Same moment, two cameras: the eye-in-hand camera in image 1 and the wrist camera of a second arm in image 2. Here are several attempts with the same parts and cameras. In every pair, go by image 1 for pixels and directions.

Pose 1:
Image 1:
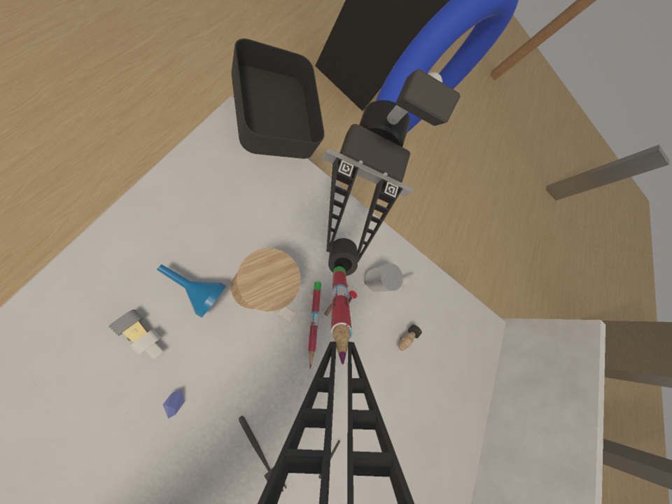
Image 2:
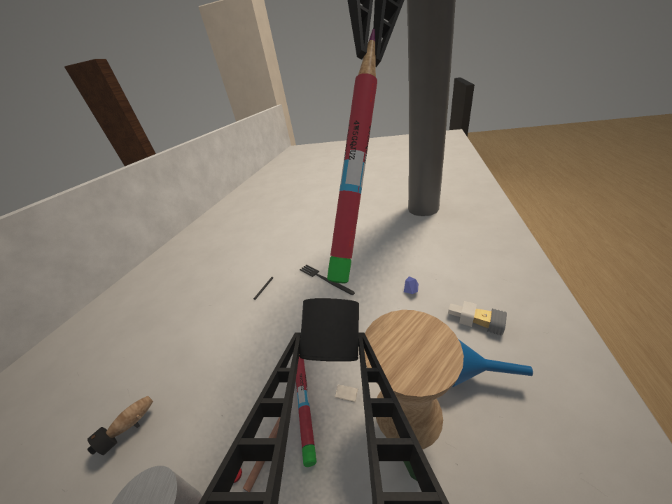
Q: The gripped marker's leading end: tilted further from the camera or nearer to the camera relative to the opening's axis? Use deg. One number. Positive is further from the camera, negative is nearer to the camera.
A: 20

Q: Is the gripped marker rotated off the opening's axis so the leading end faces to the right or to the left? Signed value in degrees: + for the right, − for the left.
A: -2

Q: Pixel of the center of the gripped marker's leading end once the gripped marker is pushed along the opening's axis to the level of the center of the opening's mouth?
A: x=339, y=265

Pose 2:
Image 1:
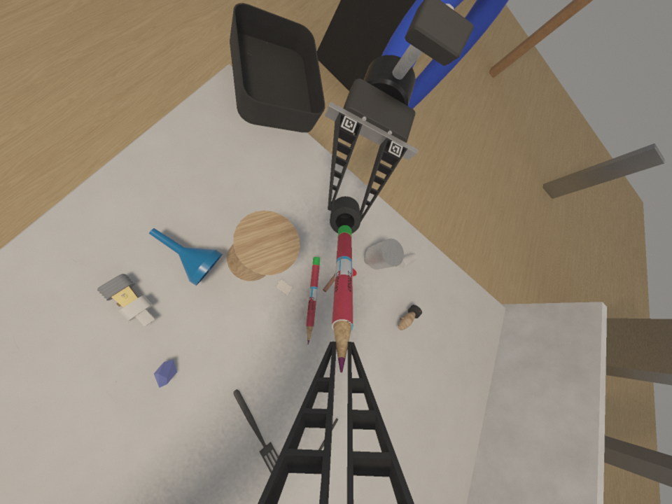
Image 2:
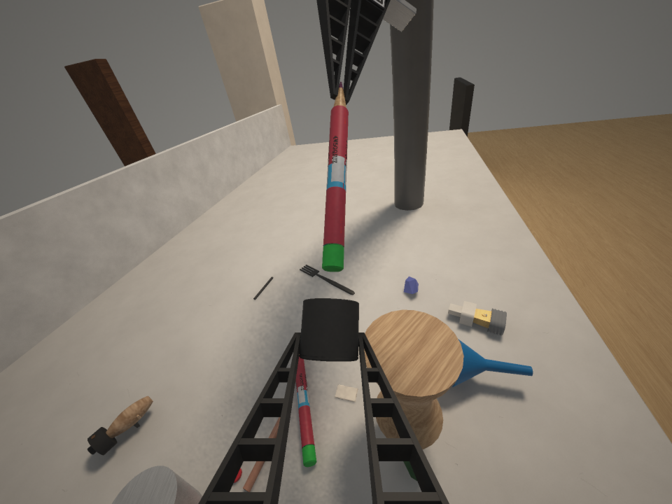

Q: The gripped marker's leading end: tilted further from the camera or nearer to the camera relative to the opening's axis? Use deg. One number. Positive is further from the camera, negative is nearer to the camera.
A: 0

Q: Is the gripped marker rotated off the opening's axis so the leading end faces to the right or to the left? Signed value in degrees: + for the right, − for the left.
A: 0

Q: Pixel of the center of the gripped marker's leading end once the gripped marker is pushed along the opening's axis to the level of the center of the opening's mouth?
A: x=345, y=221

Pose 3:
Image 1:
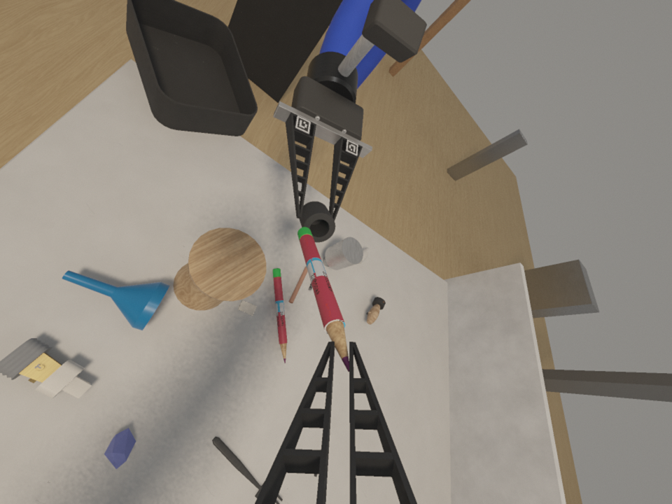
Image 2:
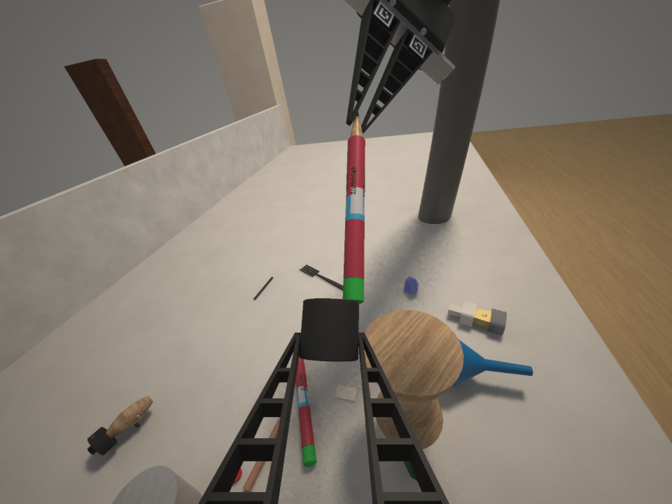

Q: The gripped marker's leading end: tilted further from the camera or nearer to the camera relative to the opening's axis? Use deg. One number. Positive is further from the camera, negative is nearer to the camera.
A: 0

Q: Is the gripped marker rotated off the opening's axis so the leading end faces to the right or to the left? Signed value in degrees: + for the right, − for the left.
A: 0

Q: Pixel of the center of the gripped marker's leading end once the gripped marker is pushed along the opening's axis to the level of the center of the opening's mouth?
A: x=303, y=232

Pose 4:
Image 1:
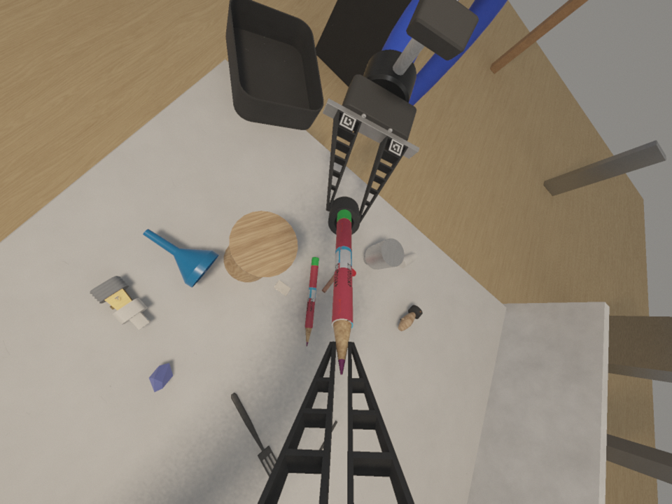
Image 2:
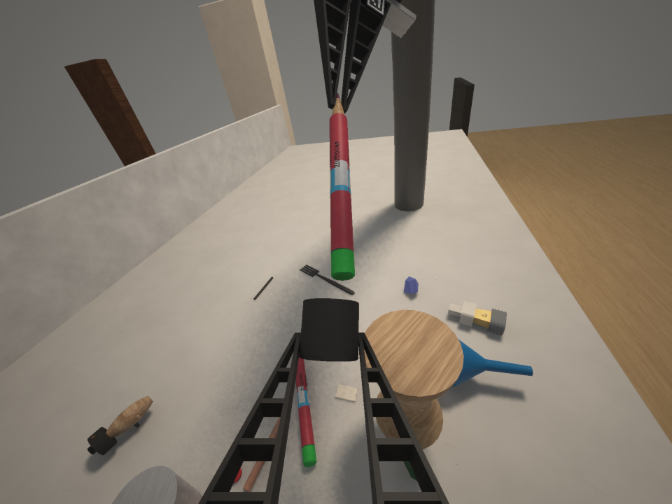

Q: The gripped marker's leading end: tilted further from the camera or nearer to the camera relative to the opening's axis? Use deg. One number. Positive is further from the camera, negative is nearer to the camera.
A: -7

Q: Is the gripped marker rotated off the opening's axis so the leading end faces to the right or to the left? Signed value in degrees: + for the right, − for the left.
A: 0

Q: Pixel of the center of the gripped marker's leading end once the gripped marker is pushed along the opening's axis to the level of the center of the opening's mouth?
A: x=344, y=209

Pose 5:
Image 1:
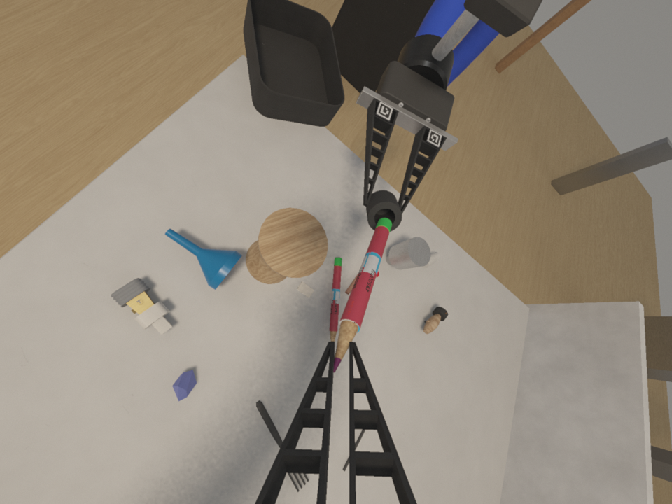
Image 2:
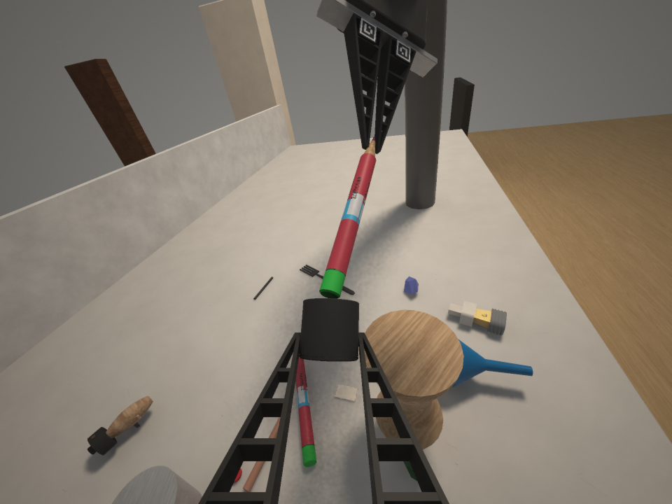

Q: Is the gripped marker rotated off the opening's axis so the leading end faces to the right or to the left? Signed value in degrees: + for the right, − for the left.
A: 17

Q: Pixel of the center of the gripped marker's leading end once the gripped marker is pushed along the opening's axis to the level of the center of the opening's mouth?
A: x=384, y=221

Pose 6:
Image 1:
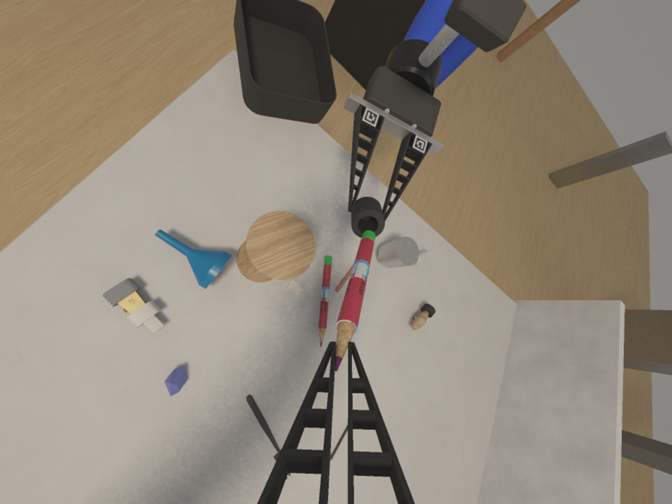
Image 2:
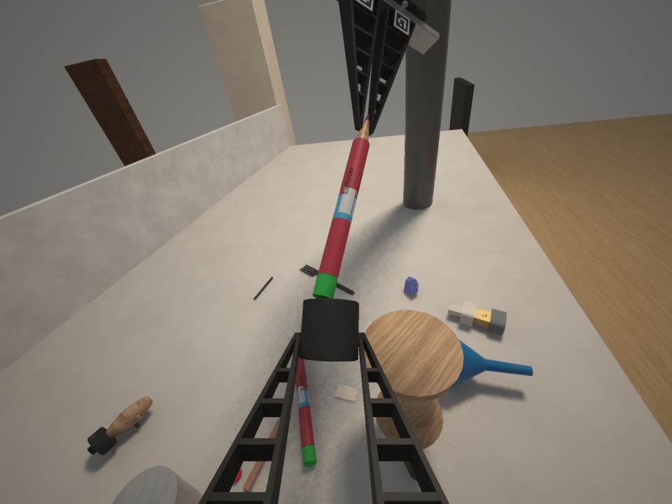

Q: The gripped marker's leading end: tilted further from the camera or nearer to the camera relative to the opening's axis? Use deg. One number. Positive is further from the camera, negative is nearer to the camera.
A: 6

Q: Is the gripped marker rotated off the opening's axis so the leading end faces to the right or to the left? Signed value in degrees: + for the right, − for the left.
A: 9

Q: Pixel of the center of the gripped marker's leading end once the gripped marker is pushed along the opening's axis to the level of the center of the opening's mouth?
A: x=368, y=234
